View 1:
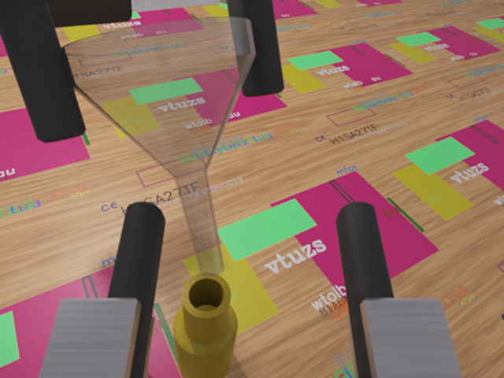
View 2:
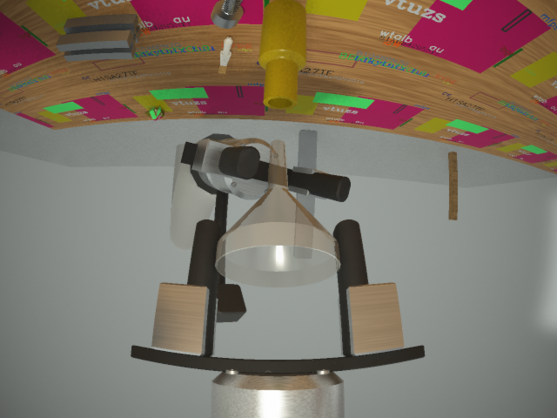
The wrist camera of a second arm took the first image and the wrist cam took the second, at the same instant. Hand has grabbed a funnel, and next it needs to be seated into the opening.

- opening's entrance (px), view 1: [206, 294]
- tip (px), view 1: [212, 269]
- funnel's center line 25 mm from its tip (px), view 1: [199, 212]
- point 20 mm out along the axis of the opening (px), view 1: [206, 272]
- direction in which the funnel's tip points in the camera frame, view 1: [0.17, 0.94, 0.30]
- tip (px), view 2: [277, 145]
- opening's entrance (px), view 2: [280, 103]
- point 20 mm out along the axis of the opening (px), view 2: [278, 130]
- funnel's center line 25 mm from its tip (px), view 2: [277, 173]
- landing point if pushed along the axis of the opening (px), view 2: [279, 105]
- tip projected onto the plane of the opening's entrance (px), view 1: [211, 302]

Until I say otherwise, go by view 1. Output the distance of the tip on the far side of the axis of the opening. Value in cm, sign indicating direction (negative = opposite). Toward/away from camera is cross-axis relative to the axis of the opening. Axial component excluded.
-0.41

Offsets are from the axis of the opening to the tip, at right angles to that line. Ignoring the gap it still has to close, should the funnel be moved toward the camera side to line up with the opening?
No

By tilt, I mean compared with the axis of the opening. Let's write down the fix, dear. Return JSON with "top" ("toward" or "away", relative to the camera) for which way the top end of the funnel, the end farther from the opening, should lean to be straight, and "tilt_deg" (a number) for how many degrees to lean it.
{"top": "toward", "tilt_deg": 30}

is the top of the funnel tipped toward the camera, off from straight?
no

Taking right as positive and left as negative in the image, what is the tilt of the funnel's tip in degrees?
13°

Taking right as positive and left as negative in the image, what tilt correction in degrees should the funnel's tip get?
-13°
